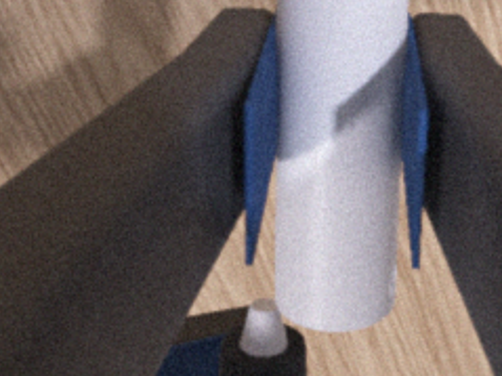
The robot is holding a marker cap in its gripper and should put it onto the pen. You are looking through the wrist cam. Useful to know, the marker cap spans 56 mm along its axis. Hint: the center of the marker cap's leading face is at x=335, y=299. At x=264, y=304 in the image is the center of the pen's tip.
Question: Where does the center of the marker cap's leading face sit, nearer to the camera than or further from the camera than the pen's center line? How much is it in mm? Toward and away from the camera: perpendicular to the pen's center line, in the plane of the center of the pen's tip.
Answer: nearer, 3.9 mm
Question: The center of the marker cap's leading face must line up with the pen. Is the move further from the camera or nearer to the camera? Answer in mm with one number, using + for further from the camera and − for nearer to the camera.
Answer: 3.9
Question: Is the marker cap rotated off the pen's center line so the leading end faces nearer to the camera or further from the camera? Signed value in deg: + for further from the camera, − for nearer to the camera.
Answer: 1.0
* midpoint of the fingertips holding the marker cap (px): x=341, y=72
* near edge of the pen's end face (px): x=264, y=312
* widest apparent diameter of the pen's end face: 29 px
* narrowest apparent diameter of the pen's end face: 15 px
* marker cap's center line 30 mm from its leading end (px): x=340, y=70
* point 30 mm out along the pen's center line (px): x=270, y=81
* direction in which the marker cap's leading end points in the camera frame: [-0.03, 0.96, 0.29]
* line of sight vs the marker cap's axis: 59.3°
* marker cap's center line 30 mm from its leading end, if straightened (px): x=346, y=68
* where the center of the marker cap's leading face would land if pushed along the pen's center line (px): x=334, y=322
